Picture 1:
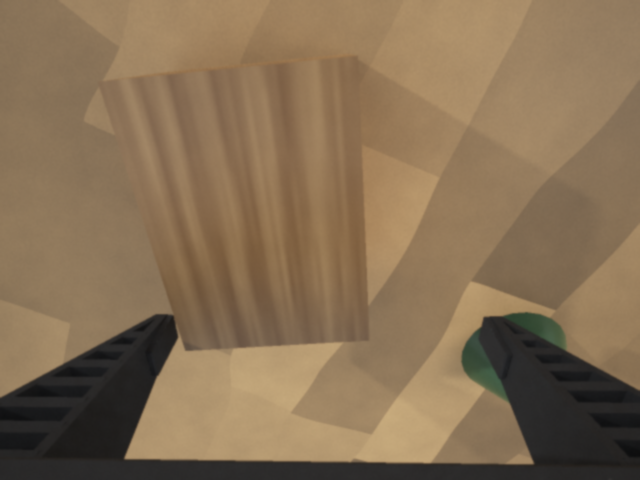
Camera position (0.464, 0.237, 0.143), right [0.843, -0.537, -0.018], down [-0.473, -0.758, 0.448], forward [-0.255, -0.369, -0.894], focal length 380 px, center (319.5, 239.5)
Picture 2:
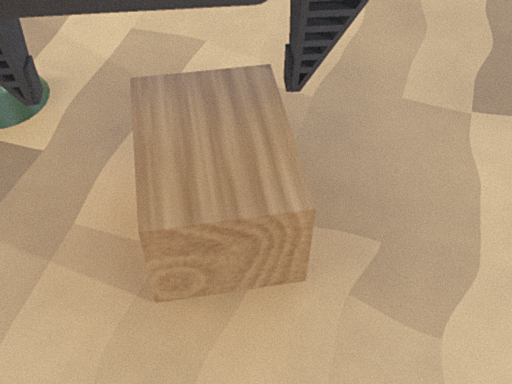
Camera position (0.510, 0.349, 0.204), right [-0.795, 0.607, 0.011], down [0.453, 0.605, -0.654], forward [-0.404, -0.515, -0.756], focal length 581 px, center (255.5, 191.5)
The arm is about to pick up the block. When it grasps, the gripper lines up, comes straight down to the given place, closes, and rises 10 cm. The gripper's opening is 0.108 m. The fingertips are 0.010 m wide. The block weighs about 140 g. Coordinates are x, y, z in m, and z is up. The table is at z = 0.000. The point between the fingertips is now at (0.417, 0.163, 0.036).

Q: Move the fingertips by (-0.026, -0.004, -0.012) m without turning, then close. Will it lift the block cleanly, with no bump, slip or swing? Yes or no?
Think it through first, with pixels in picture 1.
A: Open fingertips: (146, 340) and (412, 342)
Their height above the table: 0.024 m
Way in: clear.
Between the pads: nothing. They close 0.010 m to the side of it.
Answer: No

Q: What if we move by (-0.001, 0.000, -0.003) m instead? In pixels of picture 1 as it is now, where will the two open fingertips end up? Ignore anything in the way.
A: (178, 321) and (475, 322)
